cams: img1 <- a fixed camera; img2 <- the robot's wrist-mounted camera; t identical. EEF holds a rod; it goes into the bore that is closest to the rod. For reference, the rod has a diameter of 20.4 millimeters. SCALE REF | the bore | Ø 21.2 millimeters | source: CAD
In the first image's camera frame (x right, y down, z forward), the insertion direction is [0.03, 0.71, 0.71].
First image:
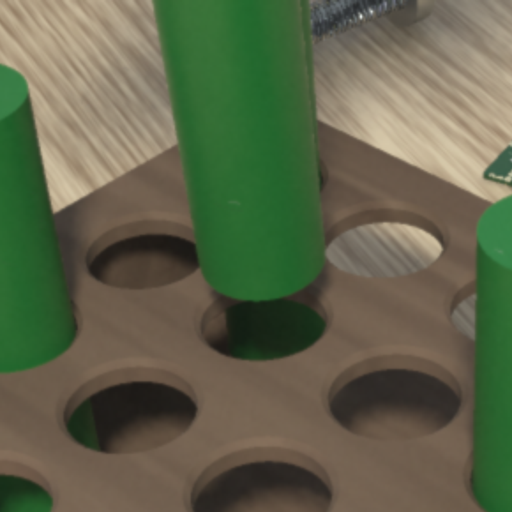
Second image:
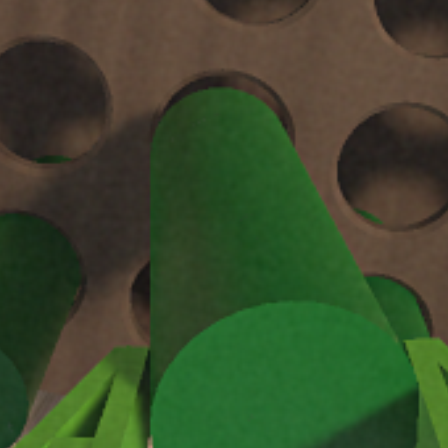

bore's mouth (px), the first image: [263, 316]
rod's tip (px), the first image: [262, 257]
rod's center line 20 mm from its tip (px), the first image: [248, 156]
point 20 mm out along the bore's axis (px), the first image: [253, 215]
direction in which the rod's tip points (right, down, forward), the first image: [0.06, 0.65, 0.76]
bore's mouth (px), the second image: [222, 141]
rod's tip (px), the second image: [219, 155]
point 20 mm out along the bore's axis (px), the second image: [218, 177]
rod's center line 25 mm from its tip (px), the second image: [232, 205]
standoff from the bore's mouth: 12.2 mm
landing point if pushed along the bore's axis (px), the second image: [221, 135]
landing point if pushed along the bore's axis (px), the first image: [268, 318]

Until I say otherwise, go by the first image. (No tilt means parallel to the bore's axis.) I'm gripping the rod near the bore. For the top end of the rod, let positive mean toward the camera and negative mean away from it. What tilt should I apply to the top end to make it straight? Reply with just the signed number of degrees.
-5

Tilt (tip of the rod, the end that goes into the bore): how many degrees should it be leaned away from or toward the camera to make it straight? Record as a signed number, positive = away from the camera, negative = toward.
-5°

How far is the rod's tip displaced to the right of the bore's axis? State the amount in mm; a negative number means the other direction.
0.8

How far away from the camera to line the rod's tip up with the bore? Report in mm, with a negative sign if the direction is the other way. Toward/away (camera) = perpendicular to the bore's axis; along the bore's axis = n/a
0.6

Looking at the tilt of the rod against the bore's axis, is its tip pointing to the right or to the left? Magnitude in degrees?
right, 2°

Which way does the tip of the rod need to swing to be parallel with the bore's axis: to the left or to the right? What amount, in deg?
left, 2°

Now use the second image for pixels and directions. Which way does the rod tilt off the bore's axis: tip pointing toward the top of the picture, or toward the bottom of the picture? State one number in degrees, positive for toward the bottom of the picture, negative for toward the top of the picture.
1

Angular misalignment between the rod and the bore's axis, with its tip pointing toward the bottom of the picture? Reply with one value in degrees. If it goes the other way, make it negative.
1
